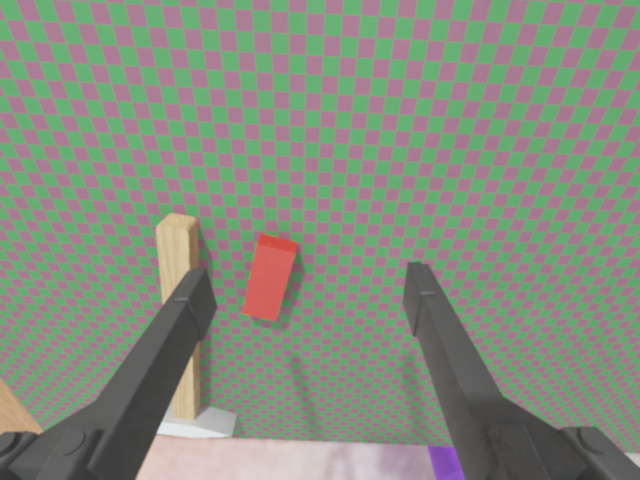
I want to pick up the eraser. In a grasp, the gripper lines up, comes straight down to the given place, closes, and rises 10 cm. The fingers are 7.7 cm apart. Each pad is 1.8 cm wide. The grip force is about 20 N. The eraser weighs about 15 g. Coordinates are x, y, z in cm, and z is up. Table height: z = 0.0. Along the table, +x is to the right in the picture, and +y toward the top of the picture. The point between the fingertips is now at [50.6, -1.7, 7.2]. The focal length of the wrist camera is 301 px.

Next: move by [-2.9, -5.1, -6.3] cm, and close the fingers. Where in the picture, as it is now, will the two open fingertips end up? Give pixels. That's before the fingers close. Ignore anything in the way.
[213, 285] and [327, 282]

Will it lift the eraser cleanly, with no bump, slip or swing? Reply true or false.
true

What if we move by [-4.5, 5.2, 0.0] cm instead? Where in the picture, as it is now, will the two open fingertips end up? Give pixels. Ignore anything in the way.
[44, 161] and [283, 151]

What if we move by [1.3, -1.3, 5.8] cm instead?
[199, 473] and [500, 472]

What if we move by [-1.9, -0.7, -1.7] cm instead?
[187, 275] and [352, 270]

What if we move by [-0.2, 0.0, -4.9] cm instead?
[238, 229] and [380, 225]
